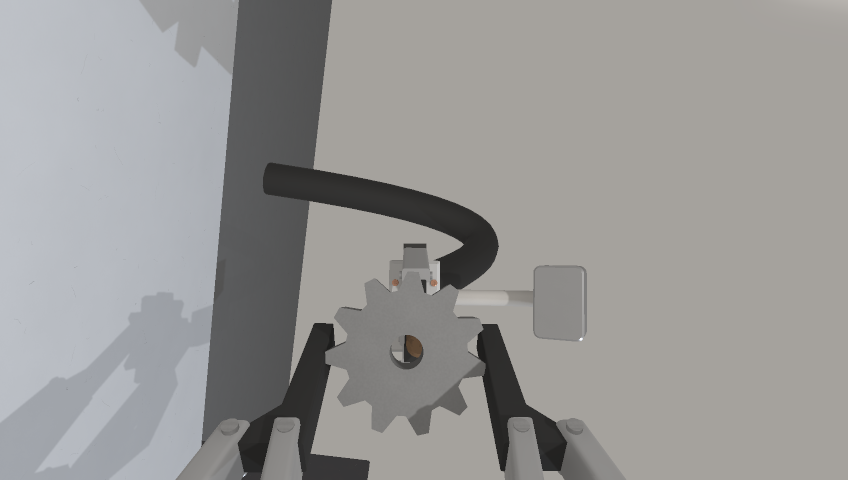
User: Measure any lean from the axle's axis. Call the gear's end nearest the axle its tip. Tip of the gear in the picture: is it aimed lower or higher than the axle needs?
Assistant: lower
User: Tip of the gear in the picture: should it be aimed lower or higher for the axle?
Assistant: higher
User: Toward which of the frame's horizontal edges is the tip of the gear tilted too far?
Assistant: Toward the bottom edge
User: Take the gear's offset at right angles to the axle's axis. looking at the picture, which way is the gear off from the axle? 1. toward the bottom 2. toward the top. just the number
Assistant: 2
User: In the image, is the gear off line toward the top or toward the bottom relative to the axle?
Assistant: Toward the top
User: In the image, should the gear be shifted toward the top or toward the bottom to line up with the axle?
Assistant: Toward the bottom
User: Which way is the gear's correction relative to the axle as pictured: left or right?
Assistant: Right
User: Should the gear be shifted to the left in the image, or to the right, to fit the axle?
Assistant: It should be shifted to the right.
